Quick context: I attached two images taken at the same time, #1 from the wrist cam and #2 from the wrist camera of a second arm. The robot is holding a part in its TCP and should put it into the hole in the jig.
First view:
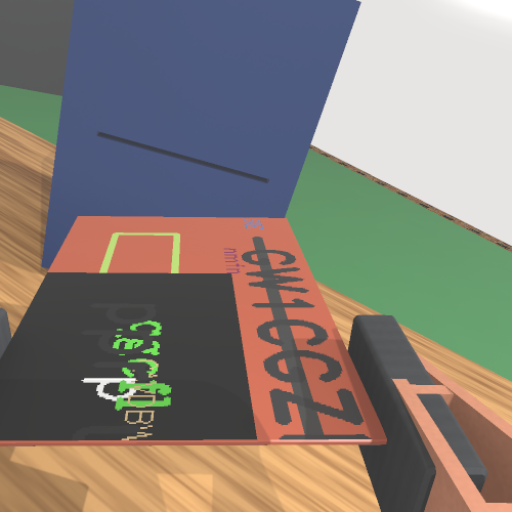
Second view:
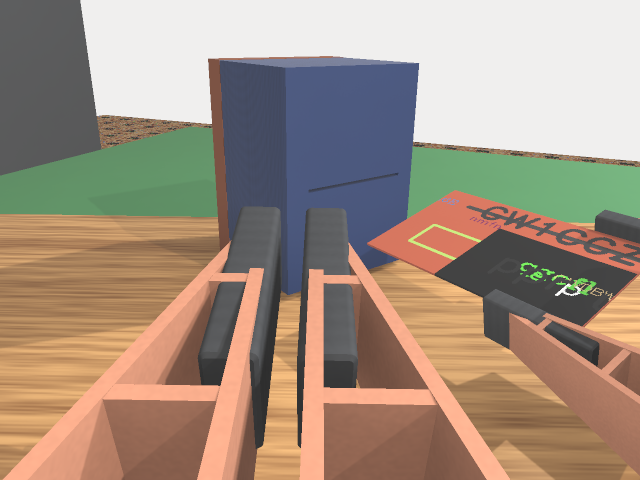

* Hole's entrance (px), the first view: [184, 158]
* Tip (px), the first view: [182, 218]
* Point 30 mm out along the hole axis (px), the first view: [181, 184]
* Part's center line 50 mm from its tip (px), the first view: [179, 308]
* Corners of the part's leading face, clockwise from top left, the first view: [83, 215], [281, 217], [280, 221], [83, 219]
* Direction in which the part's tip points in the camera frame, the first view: [-0.03, -0.53, 0.85]
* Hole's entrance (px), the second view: [356, 182]
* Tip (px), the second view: [413, 215]
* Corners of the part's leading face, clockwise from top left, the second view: [369, 241], [452, 191], [452, 193], [369, 243]
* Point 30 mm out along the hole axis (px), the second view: [401, 197]
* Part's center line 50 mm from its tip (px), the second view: [517, 253]
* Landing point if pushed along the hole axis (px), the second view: [359, 195]
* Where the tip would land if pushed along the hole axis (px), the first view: [186, 182]

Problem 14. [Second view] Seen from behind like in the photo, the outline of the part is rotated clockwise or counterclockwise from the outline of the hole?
counterclockwise

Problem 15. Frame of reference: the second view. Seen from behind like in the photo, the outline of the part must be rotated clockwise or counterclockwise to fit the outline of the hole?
clockwise

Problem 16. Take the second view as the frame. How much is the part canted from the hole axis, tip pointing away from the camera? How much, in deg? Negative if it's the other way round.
-1.0

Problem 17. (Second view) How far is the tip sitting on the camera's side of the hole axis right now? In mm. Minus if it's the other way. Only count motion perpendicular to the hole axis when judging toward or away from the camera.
-4.8

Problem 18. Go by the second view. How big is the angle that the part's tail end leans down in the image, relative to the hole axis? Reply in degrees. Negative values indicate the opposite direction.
-0.4

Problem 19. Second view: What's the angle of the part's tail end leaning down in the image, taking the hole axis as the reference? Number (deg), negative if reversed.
-0.4

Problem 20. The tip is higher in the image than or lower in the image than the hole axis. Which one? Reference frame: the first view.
Lower

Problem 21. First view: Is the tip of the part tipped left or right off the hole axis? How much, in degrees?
Left, 1.0 deg
